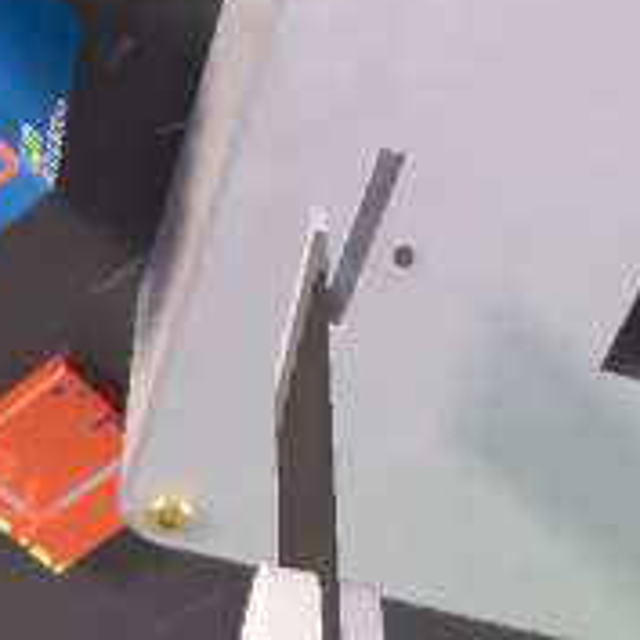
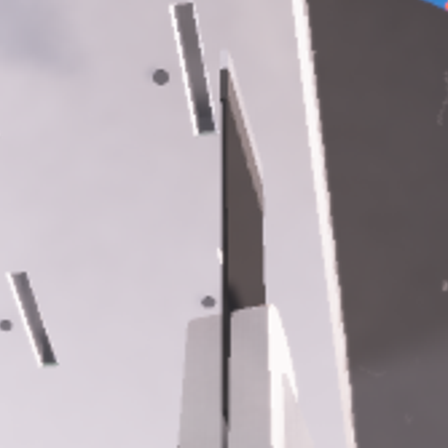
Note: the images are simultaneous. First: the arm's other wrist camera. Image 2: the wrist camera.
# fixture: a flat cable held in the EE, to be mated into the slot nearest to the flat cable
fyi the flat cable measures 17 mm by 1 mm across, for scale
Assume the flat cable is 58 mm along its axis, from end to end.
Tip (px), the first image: (299, 293)
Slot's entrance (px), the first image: (359, 243)
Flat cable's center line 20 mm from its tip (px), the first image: (302, 429)
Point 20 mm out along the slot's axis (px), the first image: (368, 366)
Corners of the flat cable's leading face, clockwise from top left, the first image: (313, 205), (325, 207), (285, 374), (274, 372)
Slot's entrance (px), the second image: (194, 71)
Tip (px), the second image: (241, 111)
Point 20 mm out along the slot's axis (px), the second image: (192, 165)
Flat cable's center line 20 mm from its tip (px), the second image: (243, 214)
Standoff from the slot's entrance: 11 mm
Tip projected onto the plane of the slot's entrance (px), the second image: (240, 62)
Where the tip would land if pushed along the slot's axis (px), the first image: (298, 229)
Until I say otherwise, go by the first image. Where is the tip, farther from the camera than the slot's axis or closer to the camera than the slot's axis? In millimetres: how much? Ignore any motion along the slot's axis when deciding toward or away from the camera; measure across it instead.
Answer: 2 mm closer
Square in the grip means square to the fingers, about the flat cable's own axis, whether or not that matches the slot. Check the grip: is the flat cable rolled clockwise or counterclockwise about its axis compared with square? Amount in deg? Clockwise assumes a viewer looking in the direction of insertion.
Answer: 0°
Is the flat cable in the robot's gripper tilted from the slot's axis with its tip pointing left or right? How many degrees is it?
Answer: 0°
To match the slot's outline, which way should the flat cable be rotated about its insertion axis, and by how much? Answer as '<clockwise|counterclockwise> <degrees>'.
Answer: clockwise 6
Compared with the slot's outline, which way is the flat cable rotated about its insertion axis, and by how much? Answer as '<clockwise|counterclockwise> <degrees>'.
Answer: counterclockwise 6
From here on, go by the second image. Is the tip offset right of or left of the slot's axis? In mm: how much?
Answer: 6 mm right
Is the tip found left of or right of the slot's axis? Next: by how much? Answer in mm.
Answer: 6 mm right
